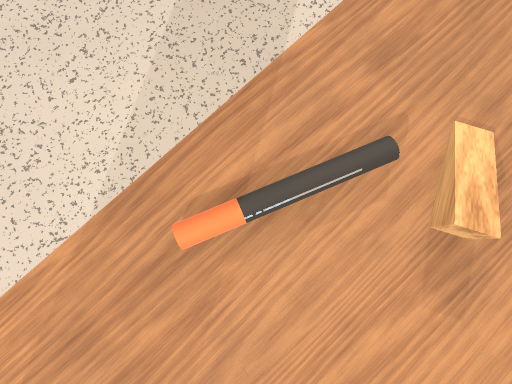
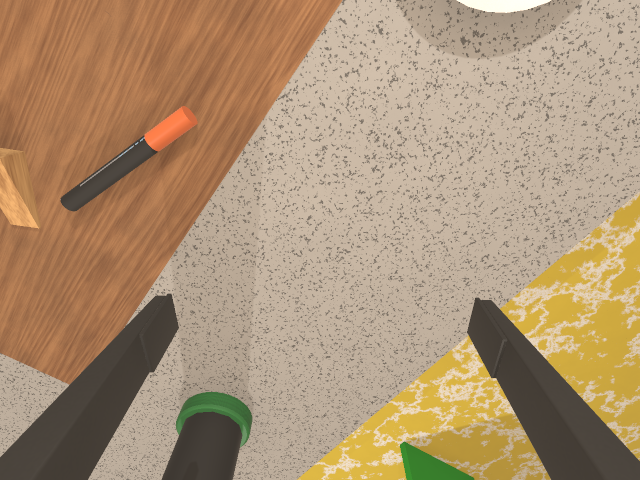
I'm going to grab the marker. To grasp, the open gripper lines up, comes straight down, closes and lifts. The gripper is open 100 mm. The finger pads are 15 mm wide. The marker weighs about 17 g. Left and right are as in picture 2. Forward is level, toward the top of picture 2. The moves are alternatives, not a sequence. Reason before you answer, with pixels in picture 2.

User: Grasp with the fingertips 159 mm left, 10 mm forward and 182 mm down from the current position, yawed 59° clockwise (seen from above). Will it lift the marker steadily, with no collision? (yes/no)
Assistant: Open fingertips: (77, 99) and (166, 208)
Their height above the table: 19 mm
Way in: clear.
Between the pads: nothing. They close 3 mm short of it.
Answer: no

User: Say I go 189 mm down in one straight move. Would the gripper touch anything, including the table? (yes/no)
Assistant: Path of the gripper's tip: (322, 312) to (324, 168)
Height above the table: 201 mm to 12 mm
Nothing is in the way.
Answer: no

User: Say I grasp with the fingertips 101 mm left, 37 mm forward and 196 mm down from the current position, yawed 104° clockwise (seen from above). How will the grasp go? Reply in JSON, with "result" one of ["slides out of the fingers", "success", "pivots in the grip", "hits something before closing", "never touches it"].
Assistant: Open fingertips: (192, 179) and (204, 50)
Their height above the table: 6 mm
Way in: clear.
The fingers overlap it by 11 mm from their tips.
They meet a corner or a slope.
That's too steep for friction to hold.
Answer: {"result": "slides out of the fingers"}

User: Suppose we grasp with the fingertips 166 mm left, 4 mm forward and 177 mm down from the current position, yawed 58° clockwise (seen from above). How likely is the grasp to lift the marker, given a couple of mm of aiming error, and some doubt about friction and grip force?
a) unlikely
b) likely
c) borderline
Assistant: Open fingertips: (64, 109) and (158, 217)
Their height above the table: 25 mm
Way in: clear.
Between the pads: nothing. They close 9 mm short of it.
Answer: a

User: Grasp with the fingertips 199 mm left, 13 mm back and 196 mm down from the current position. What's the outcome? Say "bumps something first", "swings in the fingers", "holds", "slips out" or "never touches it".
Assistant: Open fingertips: (37, 179) and (152, 181)
Their height above the table: 5 mm
Way in: clear.
The fingers overlap it by 11 mm from their tips.
Width at the pads: 54 mm
Once gripped, the pads press on it head-on.
Weight: about 17 g
Center of mass: (126, 161), 33 mm horizontally from the middle of where it's gripped
The pads can hold that.
Answer: holds
